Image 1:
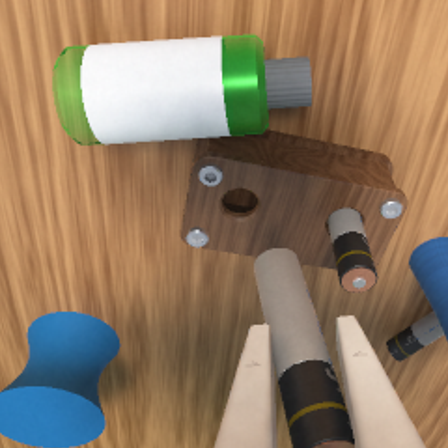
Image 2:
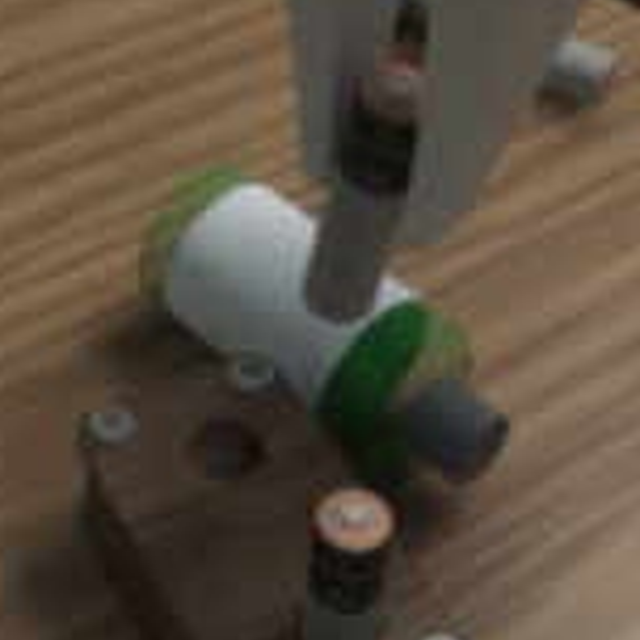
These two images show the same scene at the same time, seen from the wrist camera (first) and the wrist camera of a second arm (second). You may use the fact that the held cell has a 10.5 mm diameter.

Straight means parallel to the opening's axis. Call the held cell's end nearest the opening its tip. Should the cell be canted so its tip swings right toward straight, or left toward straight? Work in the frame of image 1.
Right
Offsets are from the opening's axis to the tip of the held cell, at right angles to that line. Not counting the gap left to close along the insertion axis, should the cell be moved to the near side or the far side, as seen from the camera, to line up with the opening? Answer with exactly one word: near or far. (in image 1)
far
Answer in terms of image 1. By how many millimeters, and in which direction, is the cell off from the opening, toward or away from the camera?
10 mm toward the camera
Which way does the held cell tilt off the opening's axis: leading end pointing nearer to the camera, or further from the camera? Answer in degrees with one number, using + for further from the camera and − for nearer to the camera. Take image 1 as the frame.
-0.8
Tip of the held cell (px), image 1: (275, 263)
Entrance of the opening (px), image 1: (240, 205)
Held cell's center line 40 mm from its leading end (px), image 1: (321, 432)
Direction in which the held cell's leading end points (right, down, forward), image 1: [-0.20, -0.58, 0.79]
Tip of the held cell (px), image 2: (337, 294)
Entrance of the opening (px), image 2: (228, 447)
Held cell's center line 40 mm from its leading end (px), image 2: (392, 112)
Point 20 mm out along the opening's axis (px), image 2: (234, 361)
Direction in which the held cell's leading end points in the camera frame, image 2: [-0.06, 0.65, 0.76]
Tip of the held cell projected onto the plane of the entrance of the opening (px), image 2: (319, 452)
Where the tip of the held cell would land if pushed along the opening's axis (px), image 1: (270, 176)
